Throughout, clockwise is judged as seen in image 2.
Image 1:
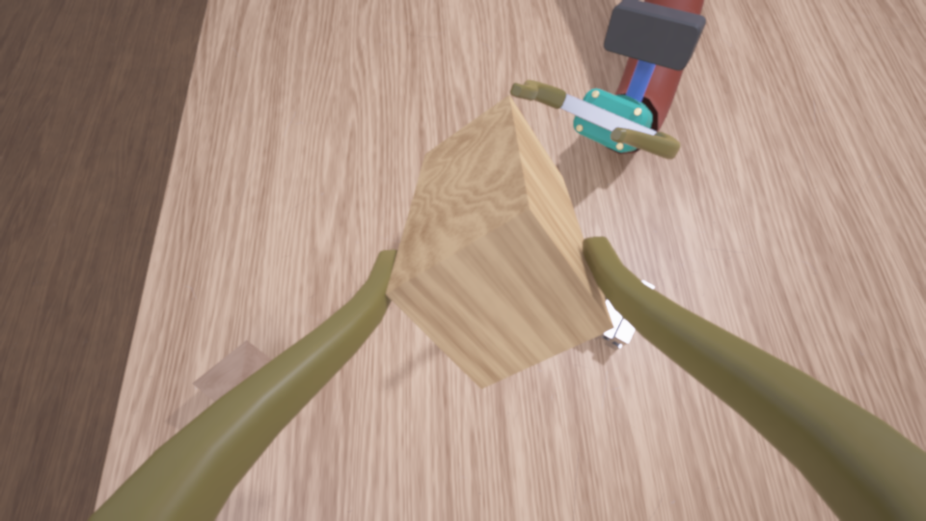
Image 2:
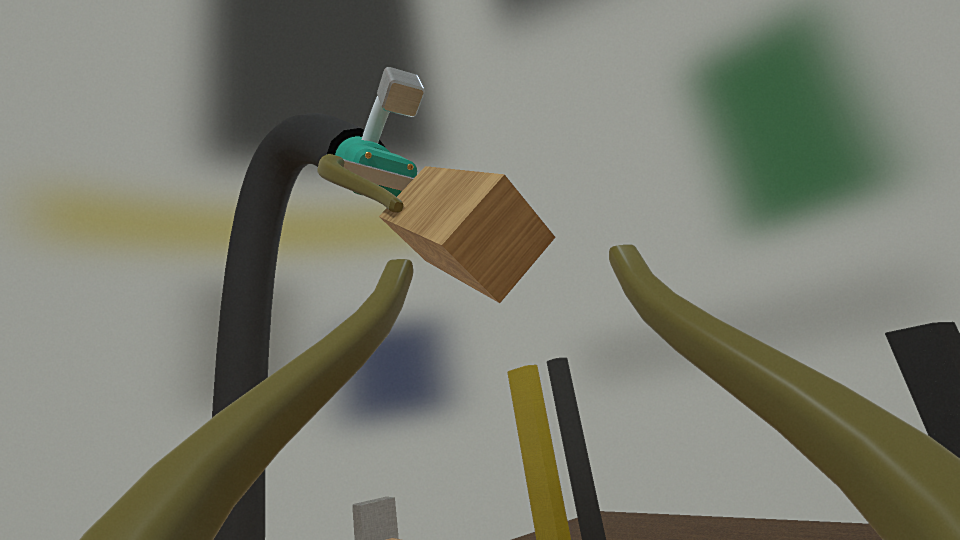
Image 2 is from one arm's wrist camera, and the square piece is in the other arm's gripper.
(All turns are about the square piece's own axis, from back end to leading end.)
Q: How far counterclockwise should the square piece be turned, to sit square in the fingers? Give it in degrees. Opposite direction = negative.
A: 31
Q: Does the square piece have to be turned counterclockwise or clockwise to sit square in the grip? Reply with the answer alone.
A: Counterclockwise
